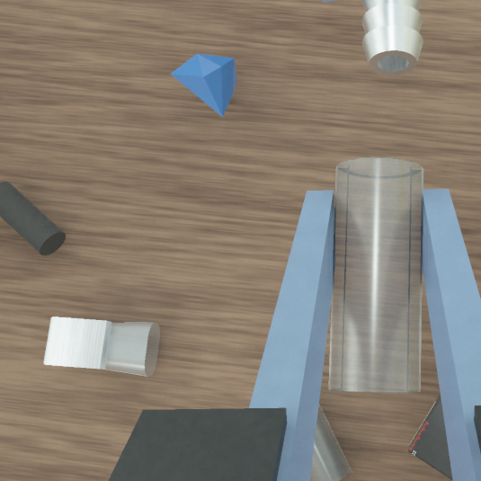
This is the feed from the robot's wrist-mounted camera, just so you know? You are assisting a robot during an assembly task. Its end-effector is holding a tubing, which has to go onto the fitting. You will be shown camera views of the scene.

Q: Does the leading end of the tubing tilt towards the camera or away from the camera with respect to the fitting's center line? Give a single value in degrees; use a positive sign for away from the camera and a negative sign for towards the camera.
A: -8.5
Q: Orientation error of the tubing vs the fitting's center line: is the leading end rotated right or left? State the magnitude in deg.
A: Right, 2.2 degrees
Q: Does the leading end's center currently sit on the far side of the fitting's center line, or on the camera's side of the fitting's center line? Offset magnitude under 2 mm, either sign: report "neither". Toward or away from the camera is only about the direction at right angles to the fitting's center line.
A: Far side
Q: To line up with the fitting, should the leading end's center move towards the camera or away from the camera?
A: Towards
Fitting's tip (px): x=393, y=63
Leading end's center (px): x=379, y=168
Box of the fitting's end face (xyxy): [369, 50, 417, 75]
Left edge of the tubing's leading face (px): x=336, y=167
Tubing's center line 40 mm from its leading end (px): x=375, y=359
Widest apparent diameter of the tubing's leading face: 87 px
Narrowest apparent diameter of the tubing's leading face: 22 px
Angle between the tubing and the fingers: 58.9 degrees
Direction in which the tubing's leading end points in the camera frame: [0.02, -0.99, 0.16]
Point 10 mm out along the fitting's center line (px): x=393, y=105
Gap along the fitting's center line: 22 mm
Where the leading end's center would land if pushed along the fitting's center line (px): x=378, y=76
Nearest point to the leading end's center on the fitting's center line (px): x=394, y=158
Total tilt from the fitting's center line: 8.7 degrees
